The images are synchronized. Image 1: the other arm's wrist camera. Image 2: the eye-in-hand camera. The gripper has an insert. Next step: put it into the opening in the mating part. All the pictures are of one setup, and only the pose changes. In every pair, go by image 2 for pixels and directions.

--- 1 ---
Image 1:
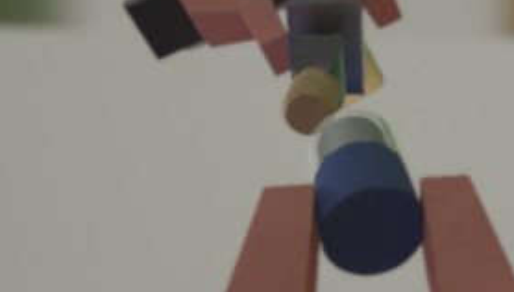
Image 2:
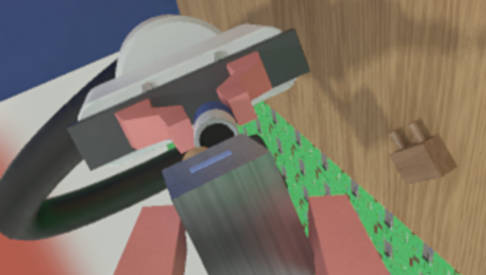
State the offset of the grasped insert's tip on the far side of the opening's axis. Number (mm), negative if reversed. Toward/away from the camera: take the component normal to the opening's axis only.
+2
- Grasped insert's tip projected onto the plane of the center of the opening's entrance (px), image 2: (198, 147)
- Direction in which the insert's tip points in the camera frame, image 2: [-0.29, -0.14, 0.95]

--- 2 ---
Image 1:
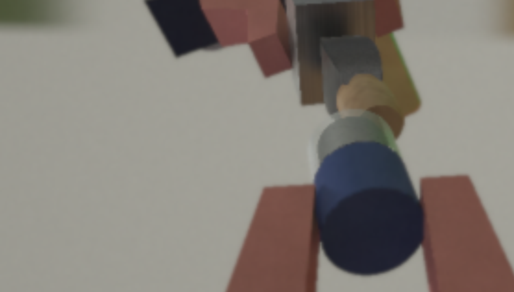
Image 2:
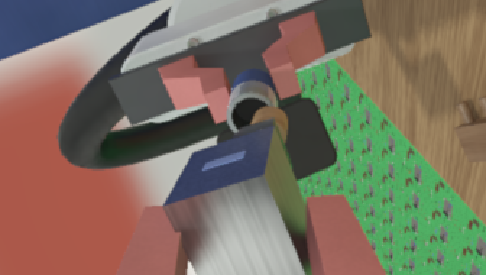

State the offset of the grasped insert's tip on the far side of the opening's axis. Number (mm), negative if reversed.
+1
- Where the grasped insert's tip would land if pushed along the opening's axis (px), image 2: (270, 120)
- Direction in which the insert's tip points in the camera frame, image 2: [0.05, -0.36, 0.93]

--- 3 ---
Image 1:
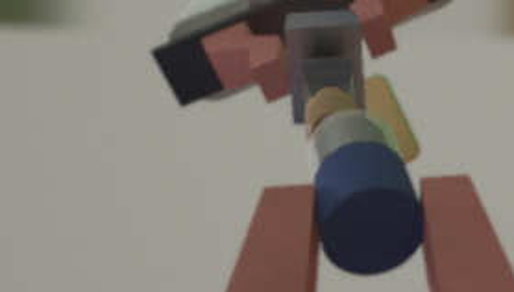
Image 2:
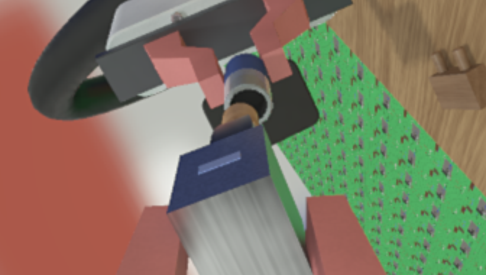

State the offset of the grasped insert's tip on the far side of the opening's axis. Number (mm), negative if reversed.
-1
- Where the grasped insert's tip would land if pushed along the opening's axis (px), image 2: (239, 104)
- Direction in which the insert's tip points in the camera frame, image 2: [-0.09, -0.38, 0.92]

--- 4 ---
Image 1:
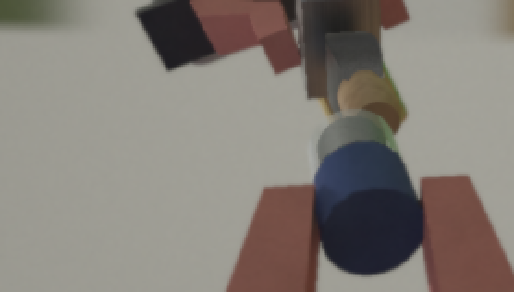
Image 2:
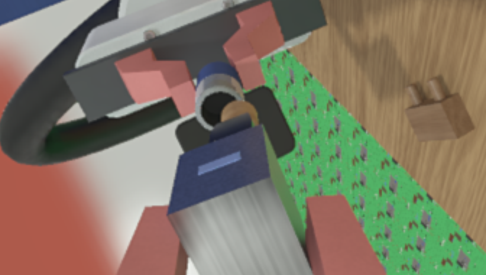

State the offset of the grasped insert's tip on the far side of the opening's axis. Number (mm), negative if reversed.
+1
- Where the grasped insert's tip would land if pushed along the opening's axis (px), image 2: (238, 110)
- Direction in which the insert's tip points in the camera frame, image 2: [-0.10, -0.39, 0.91]
